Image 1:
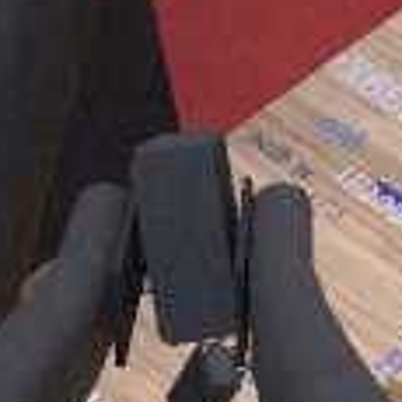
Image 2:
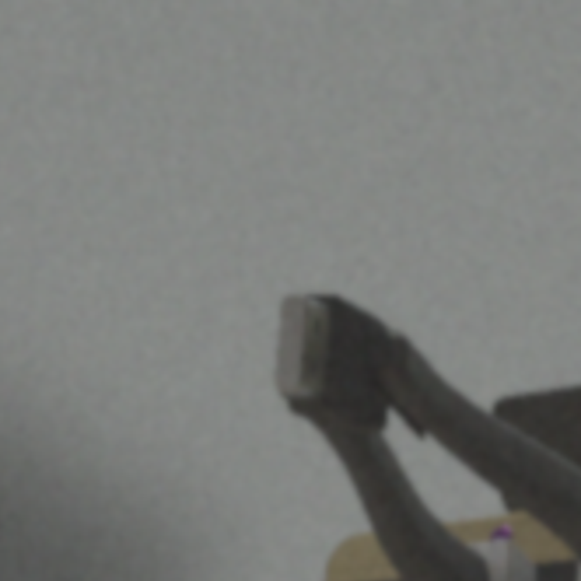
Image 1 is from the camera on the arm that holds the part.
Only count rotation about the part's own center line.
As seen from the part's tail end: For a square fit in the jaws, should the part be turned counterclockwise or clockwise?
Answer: clockwise
